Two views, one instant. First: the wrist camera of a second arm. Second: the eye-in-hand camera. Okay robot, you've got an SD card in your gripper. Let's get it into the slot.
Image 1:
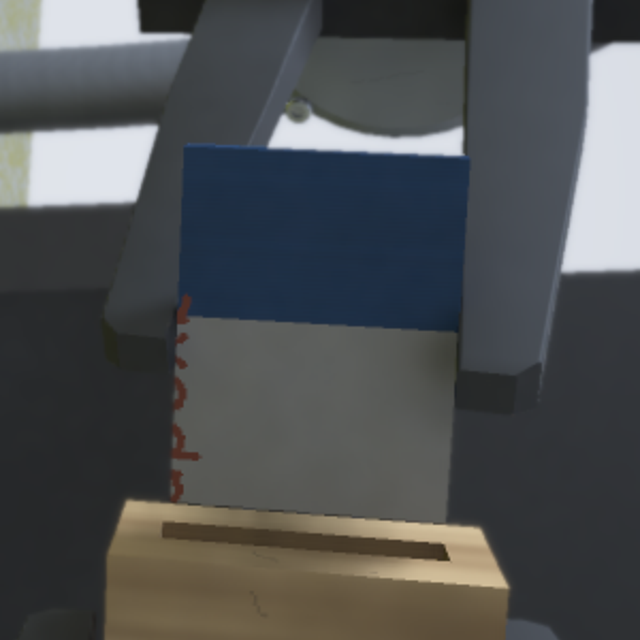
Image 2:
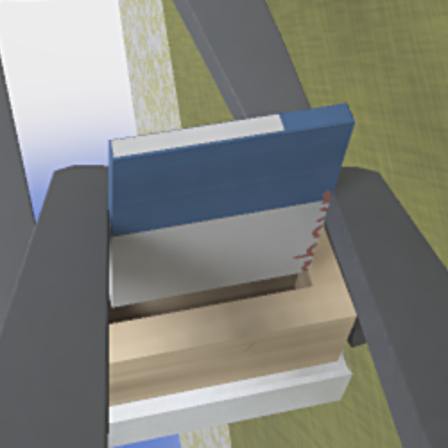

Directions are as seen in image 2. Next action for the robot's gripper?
It's lined up and straight, so push it straight in.

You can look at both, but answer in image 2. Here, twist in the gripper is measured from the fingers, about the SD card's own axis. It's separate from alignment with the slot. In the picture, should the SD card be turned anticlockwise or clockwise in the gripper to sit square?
clockwise

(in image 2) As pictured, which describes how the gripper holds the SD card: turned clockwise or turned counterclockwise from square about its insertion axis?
It's held turned counterclockwise from square.

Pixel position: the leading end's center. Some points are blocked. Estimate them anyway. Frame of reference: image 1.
(305, 509)

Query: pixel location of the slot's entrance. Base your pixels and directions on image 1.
(302, 540)

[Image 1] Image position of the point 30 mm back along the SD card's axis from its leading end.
(323, 172)

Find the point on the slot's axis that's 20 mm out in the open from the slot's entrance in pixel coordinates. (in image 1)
(313, 320)

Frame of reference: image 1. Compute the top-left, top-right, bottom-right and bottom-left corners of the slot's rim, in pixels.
(162, 521), (443, 543), (450, 561), (158, 537)

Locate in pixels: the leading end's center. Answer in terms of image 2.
(209, 280)

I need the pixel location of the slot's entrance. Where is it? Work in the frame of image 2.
(208, 290)

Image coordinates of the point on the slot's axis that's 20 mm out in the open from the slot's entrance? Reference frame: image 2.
(222, 206)

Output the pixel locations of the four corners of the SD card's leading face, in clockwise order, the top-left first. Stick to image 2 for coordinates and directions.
(108, 289), (302, 254), (308, 271), (111, 308)

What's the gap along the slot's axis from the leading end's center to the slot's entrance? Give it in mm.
2.9 mm

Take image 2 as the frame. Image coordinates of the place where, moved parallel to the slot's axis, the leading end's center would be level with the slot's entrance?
(207, 291)

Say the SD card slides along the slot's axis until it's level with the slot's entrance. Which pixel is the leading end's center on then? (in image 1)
(304, 540)
